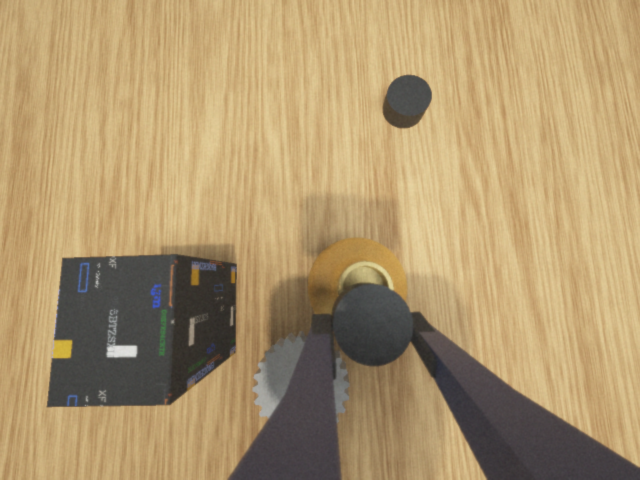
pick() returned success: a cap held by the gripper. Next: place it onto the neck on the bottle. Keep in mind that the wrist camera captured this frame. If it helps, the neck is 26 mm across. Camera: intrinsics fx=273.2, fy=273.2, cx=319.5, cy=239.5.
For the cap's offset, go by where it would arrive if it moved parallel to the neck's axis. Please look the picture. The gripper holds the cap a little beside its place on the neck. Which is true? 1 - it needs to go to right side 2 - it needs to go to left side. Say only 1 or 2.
1
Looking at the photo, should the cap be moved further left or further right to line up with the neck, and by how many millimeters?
Further right, 0.7 mm
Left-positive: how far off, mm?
0.7 mm
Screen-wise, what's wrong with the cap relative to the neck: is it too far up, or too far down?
It's too far down on the screen.
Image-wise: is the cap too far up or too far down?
Too far down
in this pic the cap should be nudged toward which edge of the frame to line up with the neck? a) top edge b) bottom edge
a
